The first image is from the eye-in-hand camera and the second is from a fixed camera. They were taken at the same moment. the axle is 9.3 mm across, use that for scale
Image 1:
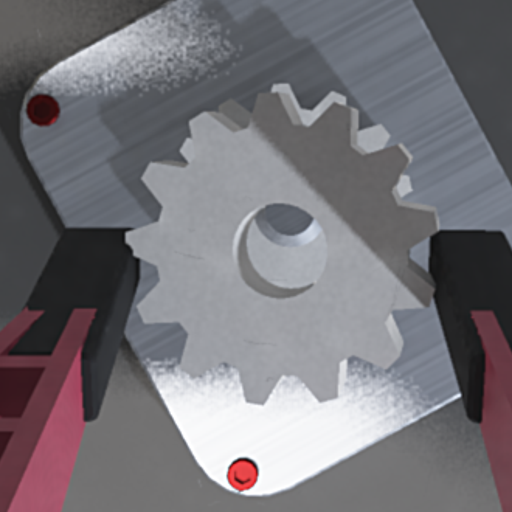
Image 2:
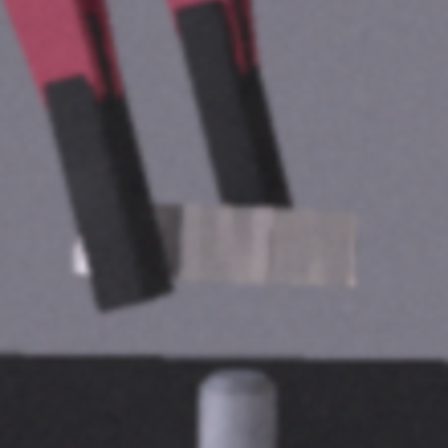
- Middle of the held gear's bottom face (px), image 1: [291, 243]
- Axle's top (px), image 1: [290, 211]
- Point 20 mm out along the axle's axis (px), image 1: [291, 216]
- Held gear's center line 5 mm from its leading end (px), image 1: [285, 247]
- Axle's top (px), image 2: [238, 375]
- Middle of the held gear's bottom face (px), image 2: [215, 279]
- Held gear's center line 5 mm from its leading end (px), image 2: [217, 238]
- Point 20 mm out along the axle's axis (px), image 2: [243, 215]
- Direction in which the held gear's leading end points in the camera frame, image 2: [-0.05, 1.00, -0.03]
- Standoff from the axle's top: 11.7 mm
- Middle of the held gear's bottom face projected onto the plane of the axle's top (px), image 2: [213, 372]
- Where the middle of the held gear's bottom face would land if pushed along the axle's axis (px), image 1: [290, 238]
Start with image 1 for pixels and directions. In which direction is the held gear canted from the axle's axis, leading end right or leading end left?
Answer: Right
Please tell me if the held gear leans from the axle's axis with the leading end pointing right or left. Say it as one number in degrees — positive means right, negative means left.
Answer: 8
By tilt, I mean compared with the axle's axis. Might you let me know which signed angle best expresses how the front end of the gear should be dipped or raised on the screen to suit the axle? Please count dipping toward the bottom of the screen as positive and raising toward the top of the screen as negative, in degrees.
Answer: +2°
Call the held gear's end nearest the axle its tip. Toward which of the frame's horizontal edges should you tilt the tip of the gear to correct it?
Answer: Toward the bottom edge
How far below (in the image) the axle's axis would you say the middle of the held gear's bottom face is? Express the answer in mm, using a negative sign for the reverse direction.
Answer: 3.4
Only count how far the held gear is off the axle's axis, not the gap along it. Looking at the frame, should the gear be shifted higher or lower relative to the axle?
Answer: Higher
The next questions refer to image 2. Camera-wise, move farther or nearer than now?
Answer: Nearer
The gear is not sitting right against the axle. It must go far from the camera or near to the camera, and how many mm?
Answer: Near to the camera, by 1.2 mm.
